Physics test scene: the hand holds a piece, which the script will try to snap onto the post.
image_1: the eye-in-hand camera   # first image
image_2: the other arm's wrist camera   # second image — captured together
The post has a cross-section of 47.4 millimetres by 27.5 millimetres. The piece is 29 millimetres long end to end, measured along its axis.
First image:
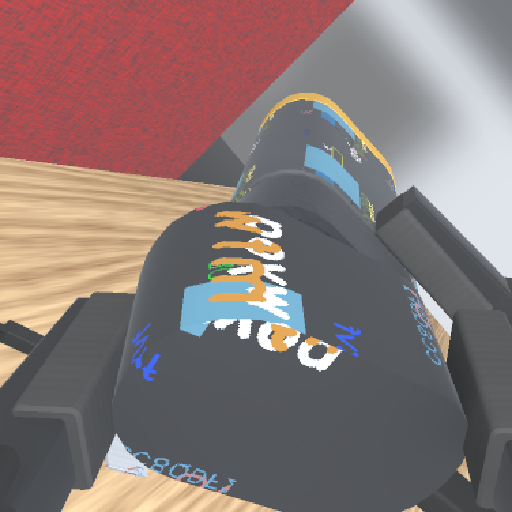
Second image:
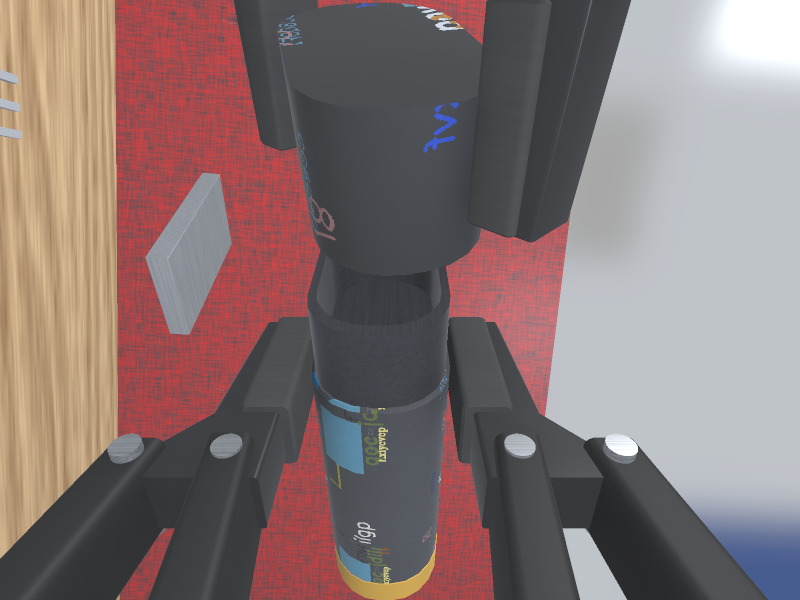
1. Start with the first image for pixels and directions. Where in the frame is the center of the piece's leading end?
[289, 308]
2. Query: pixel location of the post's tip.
[320, 306]
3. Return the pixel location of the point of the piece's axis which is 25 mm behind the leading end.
[299, 414]
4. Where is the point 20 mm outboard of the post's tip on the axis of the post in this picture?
[317, 364]
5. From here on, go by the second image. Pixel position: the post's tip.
[380, 265]
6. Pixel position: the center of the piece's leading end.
[384, 193]
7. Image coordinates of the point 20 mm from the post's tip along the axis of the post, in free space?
[378, 173]
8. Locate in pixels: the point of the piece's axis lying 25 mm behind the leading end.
[380, 69]
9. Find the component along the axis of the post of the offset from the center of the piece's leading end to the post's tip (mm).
13 mm
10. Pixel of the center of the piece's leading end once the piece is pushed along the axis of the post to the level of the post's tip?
[385, 246]
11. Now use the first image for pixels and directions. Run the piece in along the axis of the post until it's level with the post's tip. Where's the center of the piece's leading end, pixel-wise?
[293, 275]
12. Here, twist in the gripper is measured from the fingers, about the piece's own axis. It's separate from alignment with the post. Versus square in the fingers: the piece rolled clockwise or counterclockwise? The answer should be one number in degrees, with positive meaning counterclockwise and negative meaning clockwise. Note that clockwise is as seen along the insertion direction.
-32
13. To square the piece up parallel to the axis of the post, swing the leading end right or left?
right
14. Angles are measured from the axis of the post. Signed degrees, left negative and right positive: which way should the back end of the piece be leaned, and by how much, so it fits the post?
-8°
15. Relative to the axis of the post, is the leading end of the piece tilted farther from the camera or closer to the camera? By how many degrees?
closer, 8 degrees
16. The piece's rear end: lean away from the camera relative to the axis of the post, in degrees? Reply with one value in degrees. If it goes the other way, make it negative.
+8
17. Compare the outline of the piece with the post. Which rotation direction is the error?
Counterclockwise
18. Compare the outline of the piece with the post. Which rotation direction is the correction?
Clockwise
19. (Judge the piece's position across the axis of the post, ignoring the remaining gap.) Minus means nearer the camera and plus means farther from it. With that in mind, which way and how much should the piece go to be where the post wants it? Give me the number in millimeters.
+6 mm
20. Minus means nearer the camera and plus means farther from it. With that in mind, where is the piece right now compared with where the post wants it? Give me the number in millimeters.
-6 mm
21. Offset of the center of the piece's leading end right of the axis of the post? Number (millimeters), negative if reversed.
-6
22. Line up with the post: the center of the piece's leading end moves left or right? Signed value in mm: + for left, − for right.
-6
